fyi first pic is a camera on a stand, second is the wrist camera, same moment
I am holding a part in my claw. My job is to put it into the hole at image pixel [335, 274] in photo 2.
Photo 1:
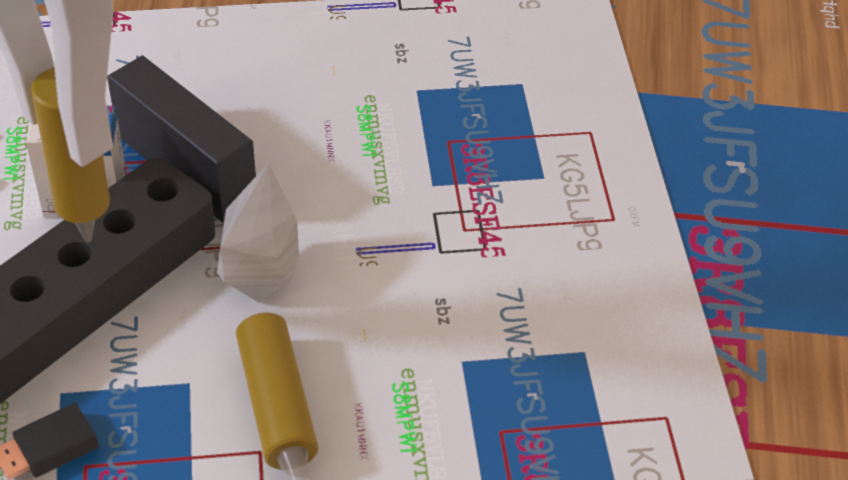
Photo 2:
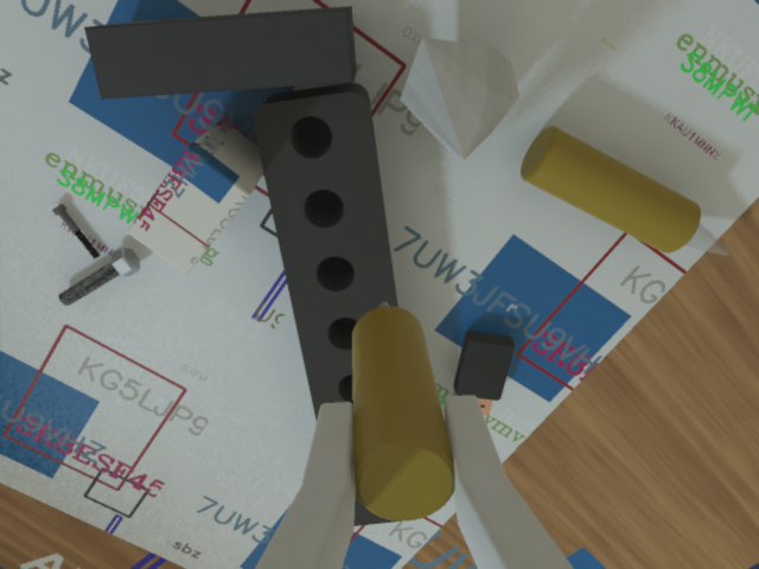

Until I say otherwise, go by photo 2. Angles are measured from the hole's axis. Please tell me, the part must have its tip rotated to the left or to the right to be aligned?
To the right.
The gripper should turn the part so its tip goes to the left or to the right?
So the tip goes to the right.
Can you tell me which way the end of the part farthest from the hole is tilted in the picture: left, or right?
Right
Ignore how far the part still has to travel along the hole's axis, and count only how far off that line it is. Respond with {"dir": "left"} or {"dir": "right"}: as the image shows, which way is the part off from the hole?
{"dir": "right"}
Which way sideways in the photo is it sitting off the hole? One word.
right
